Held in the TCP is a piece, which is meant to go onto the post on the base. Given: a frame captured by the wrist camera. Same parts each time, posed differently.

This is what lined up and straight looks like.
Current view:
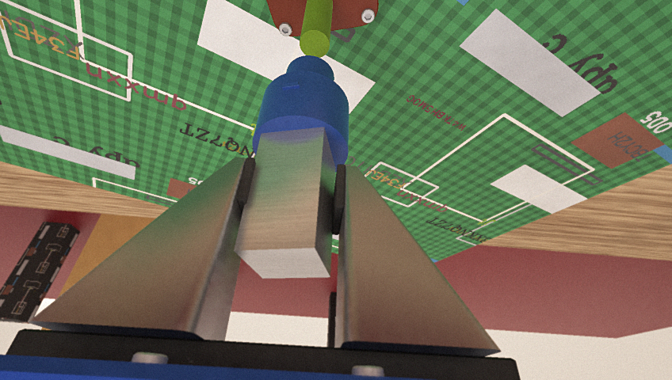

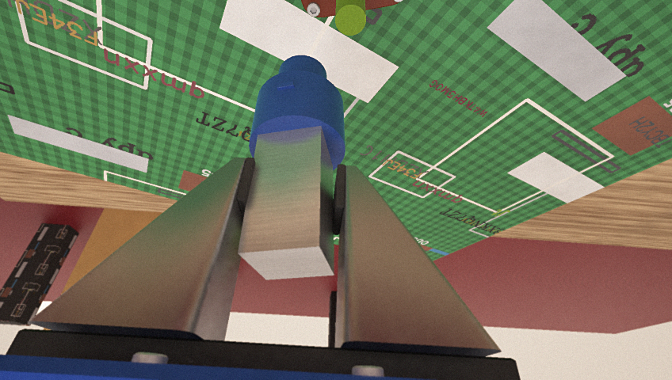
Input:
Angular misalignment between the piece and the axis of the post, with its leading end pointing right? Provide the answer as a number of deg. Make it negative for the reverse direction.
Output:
-2
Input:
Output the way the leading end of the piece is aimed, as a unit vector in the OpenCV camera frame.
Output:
[-0.01, -0.83, 0.56]

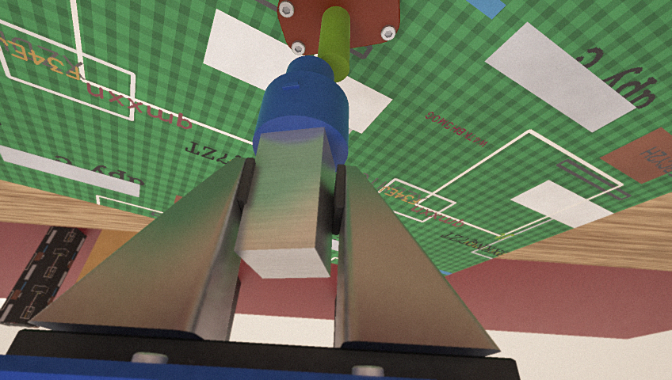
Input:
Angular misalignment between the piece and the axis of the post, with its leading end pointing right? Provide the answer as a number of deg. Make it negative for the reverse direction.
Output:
0
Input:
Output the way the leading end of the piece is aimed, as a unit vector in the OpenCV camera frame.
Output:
[0.05, -0.83, 0.56]

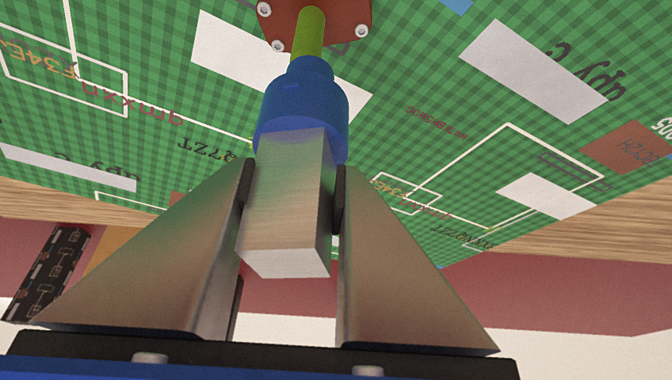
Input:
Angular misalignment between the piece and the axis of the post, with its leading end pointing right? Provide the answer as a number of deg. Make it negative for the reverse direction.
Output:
0
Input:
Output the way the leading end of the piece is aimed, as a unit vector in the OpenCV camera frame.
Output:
[0.05, -0.83, 0.56]

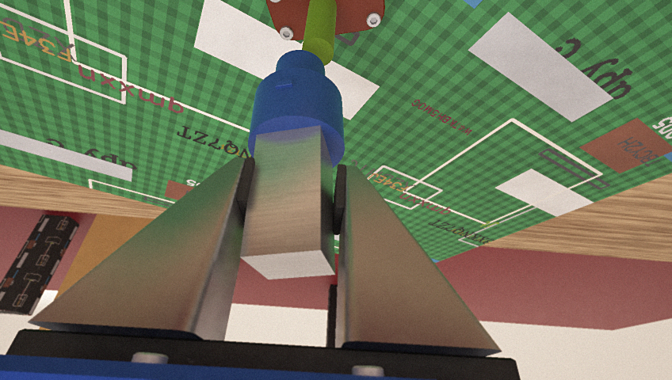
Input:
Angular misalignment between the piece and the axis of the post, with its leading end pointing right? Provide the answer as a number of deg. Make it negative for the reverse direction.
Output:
-4
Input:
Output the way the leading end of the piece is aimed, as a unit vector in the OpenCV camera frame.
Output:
[-0.02, -0.85, 0.52]

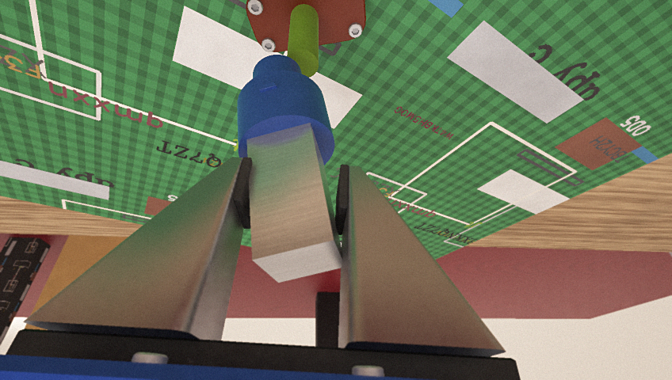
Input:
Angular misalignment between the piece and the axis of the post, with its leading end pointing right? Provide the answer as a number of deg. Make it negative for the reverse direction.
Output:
-9
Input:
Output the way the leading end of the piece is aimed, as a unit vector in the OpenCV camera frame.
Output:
[-0.18, -0.82, 0.54]

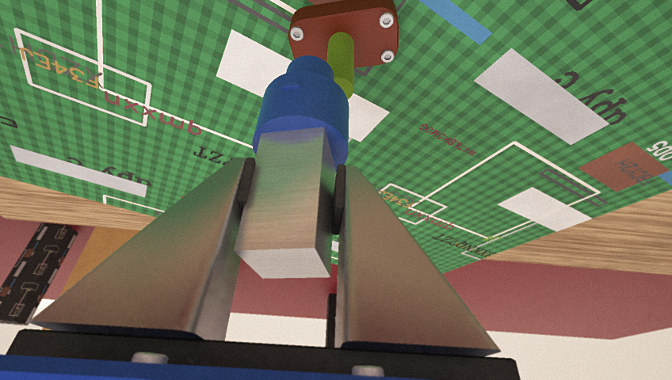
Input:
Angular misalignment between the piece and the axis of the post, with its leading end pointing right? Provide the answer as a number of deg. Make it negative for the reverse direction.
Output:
0
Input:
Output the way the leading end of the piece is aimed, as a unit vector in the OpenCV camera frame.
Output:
[0.05, -0.83, 0.56]
